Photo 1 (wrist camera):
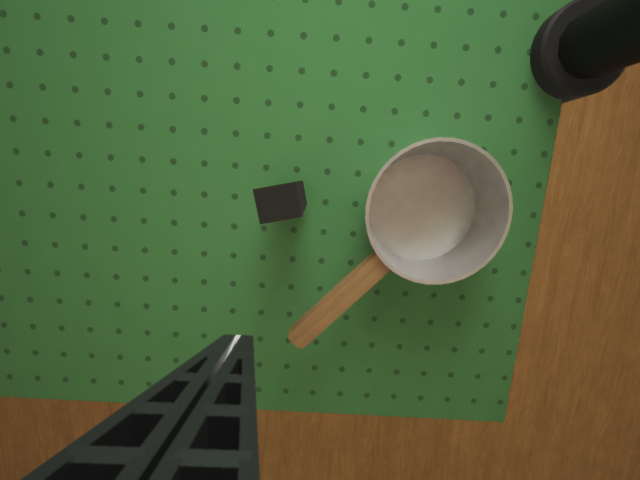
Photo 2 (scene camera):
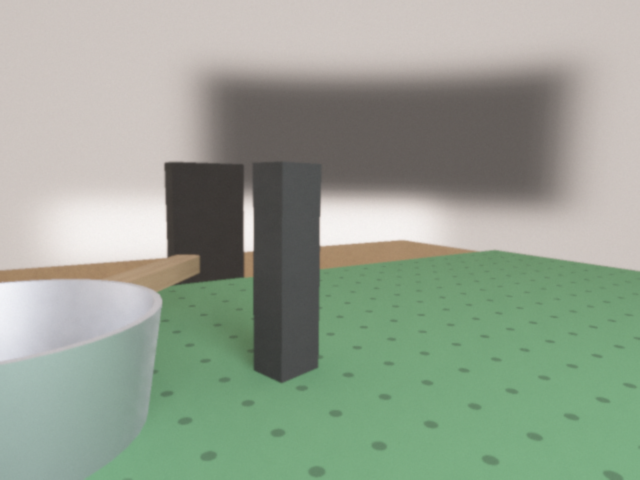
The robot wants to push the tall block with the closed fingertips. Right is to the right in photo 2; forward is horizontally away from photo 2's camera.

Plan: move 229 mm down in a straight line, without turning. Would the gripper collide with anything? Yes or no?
No
